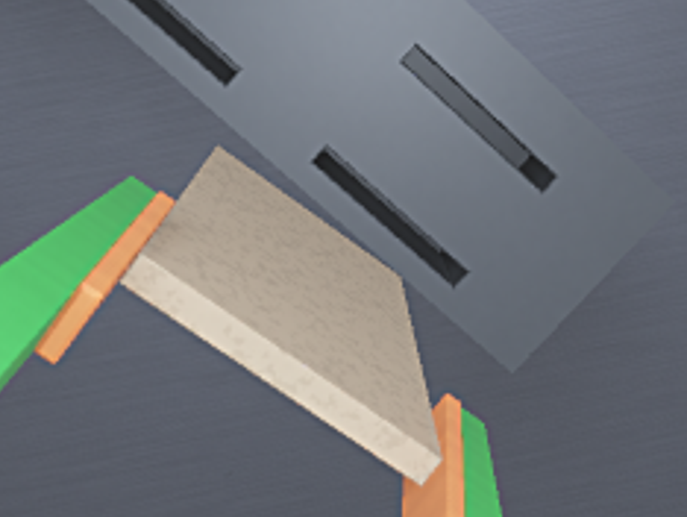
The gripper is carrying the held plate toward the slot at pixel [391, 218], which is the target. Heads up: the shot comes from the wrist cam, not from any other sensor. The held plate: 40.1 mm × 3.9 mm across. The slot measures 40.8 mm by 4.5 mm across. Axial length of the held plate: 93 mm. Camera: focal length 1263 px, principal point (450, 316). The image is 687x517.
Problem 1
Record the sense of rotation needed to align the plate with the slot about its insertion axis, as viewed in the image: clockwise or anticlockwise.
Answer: clockwise
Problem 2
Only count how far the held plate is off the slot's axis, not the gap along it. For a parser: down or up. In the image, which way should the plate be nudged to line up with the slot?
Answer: down
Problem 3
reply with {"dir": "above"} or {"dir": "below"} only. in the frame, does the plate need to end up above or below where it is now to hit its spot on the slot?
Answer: {"dir": "below"}
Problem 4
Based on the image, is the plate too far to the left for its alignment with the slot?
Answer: Yes
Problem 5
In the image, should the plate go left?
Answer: No
